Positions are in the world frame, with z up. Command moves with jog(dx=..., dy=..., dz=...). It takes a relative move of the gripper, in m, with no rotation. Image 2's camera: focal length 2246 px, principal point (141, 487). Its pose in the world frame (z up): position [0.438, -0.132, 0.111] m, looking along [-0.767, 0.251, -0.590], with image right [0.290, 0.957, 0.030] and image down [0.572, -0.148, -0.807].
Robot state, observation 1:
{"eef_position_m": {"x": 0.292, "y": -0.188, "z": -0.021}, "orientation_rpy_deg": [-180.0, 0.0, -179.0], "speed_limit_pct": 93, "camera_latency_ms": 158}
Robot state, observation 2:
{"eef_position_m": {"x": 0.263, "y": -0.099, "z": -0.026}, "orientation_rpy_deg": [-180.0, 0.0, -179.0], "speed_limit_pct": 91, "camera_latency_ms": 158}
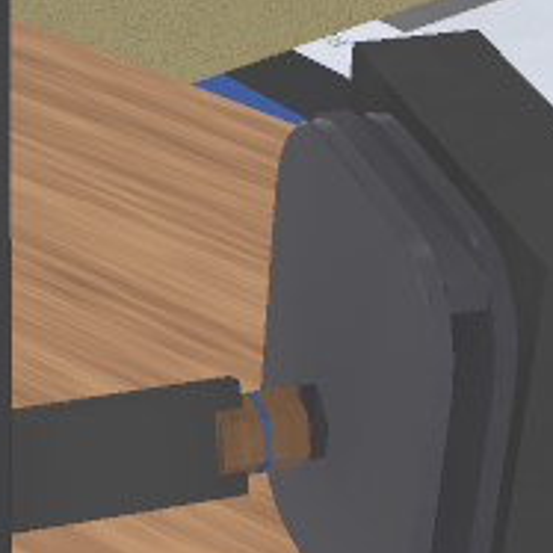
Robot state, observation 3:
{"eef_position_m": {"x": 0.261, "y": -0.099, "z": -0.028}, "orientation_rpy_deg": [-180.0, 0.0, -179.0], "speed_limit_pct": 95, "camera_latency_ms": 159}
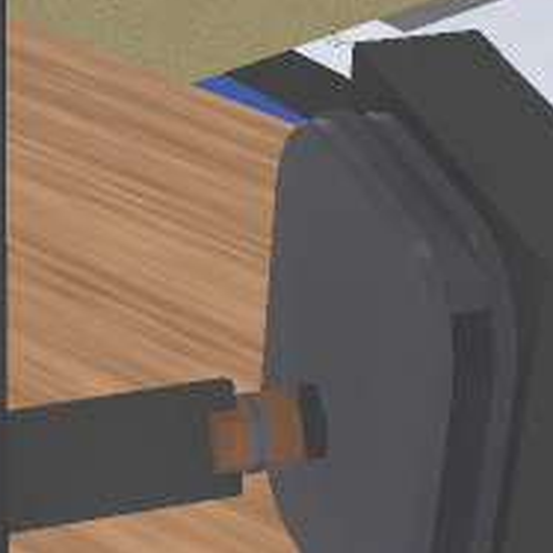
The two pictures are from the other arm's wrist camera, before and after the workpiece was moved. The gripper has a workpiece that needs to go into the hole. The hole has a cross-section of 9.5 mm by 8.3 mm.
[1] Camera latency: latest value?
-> 159 ms

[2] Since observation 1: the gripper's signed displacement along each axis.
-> {"x": -0.031, "y": 0.089, "z": -0.007}
